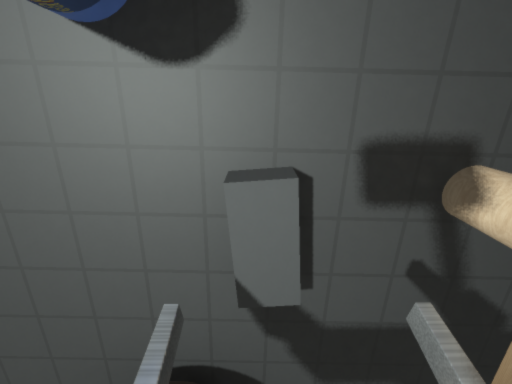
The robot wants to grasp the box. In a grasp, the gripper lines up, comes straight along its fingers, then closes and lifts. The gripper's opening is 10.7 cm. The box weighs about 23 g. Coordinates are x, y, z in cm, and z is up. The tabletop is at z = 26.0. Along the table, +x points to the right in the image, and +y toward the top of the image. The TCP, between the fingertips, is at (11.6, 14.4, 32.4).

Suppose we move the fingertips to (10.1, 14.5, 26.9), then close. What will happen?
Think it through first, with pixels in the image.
Open fingertips: (183, 247) and (341, 245)
Their height above the table: 0.9 cm
Way in: clear.
The fingers overlap it by 2.0 cm from their tips.
Width at the pads: 4.0 cm
Once gripped, the pads press on it head-on.
Weight: about 23 g
Center of mass: (264, 238)
The pads can hold that.
Answer: It's held firmly, and lifts cleanly.
